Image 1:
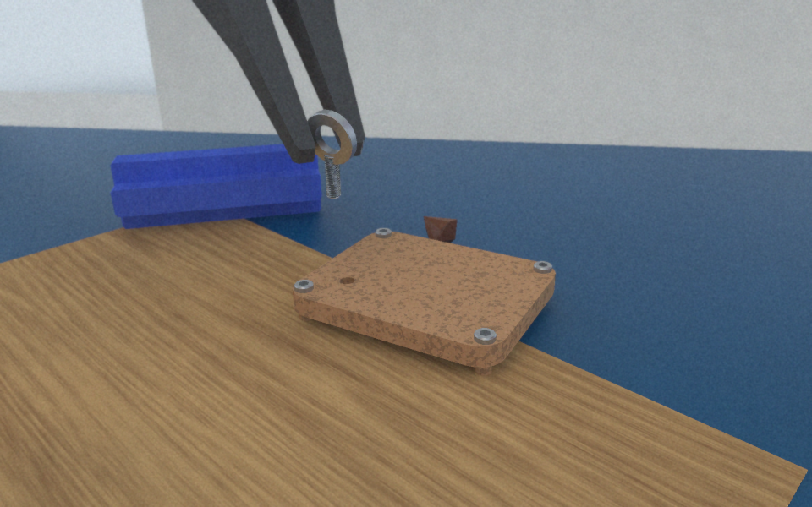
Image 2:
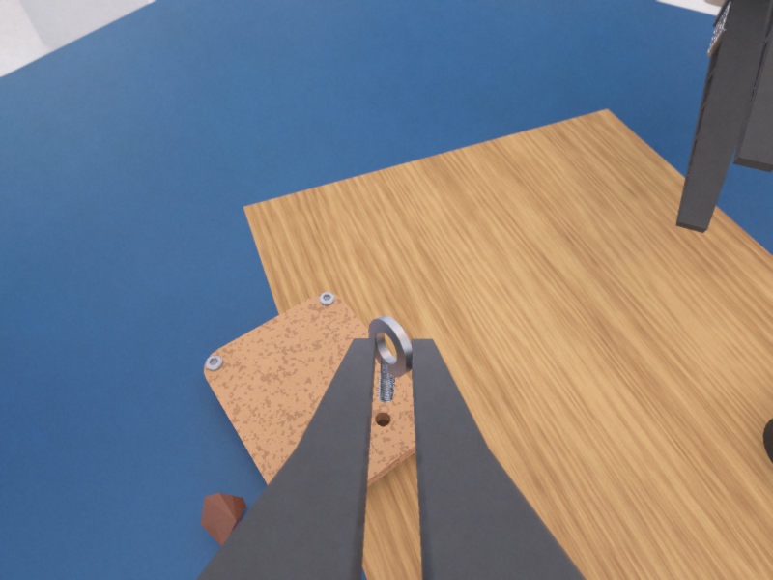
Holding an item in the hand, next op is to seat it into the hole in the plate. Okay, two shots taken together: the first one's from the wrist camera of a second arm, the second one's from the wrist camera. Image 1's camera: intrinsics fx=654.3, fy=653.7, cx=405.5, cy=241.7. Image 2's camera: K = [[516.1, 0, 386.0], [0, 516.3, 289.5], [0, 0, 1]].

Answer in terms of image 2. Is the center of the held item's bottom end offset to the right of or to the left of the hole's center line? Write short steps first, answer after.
Tip at [385, 397], hole at [382, 418]
Gap along the axis ≈ 30.1 mm
Pushed straight in, it lands at [386, 433]
Its miss has a component of 2.9 px to the right
Scale that way ≈ 2.75 px/mm
Offset = 2.9 / 2.75 = 1.1 mm
=> Right
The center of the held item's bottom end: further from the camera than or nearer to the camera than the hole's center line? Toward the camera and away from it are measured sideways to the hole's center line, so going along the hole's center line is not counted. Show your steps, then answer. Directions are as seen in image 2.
Image 2: tip at [385, 397], hole at [382, 418]
Image 1: tip at [333, 194], hole at [347, 279]
Let g be the gap along the axis, d the offset away from image 2's camera, and s the offset to the right in image 2
s ≈ 1.1 mm
In image 2 it looks 6.6 mm out along the axis: 0.39 g + 0.92 d - 0.01 s = 6.6
In image 1 it looks 29.0 mm out along the axis: 0.89 g - 0.43 d - 0.15 s = 29.0
Solving: g = 30.1 mm, d = -5.6 mm
=> Nearer
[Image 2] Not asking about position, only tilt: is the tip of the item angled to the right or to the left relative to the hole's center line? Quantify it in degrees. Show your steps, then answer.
Tip at [385, 397]
30 mm back along its center line: [392, 325]
If it were straight, that would be at [384, 348]
The difference has a component of 9.0 px to the right
At about 3.67 px/mm, that's 9.0 / 3.67 = 2.5 mm
Its back end leans asin(2.5 / 30) = 5° that way, so its tip points to the left
=> 5° left
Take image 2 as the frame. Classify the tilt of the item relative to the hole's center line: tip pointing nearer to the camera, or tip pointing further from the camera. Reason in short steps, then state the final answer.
Tip at [385, 397]
30 mm back along its center line: [392, 325]
If it were straight, that would be at [384, 348]
The difference has a component of 24.3 px further from the camera
At about 3.14 px/mm, that's 24.3 / 3.14 = 7.7 mm
Its back end leans asin(7.7 / 30) = 15° that way, so its tip points nearer to the camera
=> Nearer
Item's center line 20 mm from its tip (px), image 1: [331, 143]
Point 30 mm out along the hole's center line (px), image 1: [342, 199]
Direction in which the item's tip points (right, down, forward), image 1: [-0.03, 0.77, 0.64]
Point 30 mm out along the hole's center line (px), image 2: [381, 381]
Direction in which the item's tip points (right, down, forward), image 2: [-0.07, 0.79, 0.61]
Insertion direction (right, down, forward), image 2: [0.01, 0.60, 0.80]
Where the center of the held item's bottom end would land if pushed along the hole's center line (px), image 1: [338, 274]
